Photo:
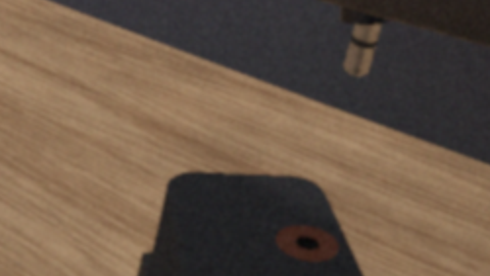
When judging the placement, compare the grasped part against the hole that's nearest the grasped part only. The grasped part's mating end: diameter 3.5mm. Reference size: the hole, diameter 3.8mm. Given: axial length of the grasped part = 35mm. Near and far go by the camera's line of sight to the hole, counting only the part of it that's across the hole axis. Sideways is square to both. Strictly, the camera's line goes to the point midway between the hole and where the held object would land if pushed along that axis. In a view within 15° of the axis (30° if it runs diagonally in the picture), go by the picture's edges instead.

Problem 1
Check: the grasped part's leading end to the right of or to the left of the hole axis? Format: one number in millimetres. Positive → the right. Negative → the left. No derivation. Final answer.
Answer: 0.5
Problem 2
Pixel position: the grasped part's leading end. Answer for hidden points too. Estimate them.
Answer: (355, 71)
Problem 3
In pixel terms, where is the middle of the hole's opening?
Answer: (307, 243)
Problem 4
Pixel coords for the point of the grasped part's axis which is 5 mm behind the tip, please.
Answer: (364, 36)
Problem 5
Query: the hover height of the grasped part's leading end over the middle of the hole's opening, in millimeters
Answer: 25.8
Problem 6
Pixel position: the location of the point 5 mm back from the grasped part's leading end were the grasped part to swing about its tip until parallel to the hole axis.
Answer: (362, 34)
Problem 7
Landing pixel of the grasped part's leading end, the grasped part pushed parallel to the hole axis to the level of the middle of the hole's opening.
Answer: (311, 243)
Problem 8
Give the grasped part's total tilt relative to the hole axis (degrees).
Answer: 8
